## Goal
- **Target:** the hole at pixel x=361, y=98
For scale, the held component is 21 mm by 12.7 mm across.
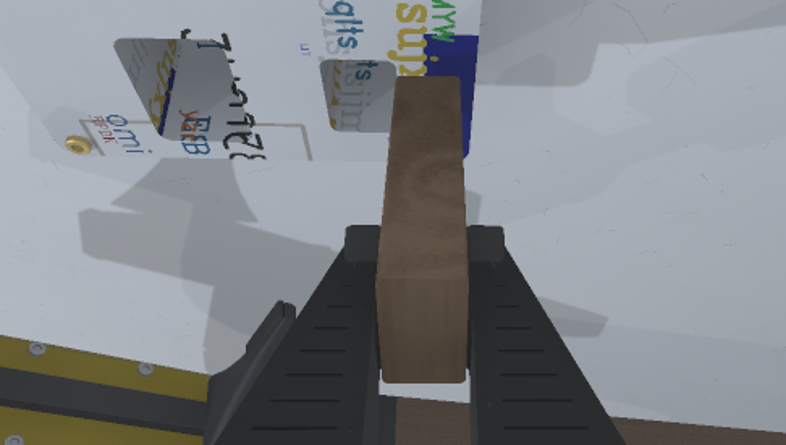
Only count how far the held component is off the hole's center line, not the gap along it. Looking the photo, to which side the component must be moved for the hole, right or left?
Left
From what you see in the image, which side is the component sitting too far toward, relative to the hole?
The right
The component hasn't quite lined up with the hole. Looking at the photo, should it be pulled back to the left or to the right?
It should be pulled back to the left.
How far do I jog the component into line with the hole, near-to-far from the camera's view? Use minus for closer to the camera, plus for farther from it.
+5.5 mm
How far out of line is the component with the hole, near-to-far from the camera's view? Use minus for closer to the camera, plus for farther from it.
-5.5 mm
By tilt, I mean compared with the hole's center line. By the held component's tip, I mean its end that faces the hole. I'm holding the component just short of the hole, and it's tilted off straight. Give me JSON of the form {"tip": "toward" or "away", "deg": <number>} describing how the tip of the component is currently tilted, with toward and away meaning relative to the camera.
{"tip": "away", "deg": 24}
